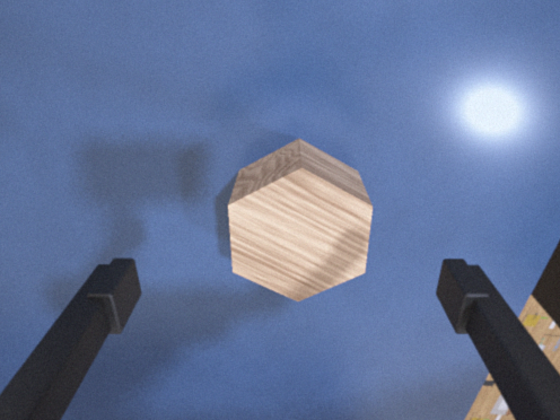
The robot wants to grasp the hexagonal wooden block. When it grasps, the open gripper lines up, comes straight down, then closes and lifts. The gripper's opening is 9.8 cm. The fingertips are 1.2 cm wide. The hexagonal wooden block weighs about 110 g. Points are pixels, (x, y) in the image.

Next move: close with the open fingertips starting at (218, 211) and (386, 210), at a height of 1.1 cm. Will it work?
Yes.
